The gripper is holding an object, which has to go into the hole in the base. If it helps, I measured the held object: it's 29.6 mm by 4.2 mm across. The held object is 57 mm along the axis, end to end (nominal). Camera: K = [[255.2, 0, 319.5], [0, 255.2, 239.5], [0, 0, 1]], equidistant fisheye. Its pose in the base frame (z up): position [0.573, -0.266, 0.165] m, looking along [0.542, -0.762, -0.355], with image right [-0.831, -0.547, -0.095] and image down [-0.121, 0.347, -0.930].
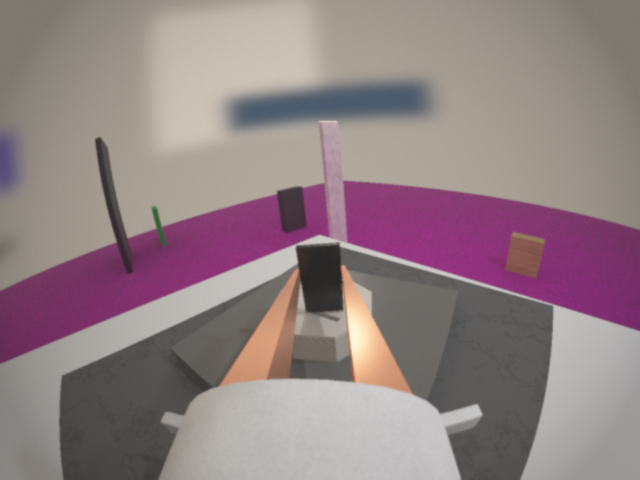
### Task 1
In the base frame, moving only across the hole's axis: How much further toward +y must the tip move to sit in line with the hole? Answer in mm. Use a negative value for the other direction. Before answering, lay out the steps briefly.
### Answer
Move to the right ≈ -2.3 mm, along [-0.80, -0.60, 0.00]
Move away from the viewer ≈ -3.5 mm, along [0.60, -0.80, 0.00]
y: -2.3 × -0.6 + -3.5 × -0.8 = 4.2 mm
Final answer: 4.2
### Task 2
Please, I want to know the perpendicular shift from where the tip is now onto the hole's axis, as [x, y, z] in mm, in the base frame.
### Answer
[-0.2, 4.2, 0.0]
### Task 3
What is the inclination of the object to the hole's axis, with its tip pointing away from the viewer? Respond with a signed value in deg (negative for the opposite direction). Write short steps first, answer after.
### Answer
If it were straight, the object would be seen about 53° from end-on
It's seen about 49° from end-on
Its tail end leans 53 - 49 = 4° toward the viewer, so its tip points away from the viewer
Final answer: 4
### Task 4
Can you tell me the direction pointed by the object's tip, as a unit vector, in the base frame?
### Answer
[0.05, -0.07, -1.00]
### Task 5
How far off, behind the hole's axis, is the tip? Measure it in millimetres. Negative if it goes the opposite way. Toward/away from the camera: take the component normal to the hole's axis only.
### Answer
3.5
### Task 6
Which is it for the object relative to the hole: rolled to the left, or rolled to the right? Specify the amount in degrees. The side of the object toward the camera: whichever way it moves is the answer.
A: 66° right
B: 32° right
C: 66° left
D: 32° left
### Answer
B
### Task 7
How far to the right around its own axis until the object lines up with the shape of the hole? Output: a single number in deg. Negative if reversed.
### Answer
-32
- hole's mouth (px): x=322, y=314
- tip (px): x=324, y=310
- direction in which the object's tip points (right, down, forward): [0.09, 0.90, 0.43]
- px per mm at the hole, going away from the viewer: 0.8
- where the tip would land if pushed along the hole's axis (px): x=324, y=311
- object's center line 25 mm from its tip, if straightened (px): x=321, y=282
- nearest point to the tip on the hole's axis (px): x=322, y=313
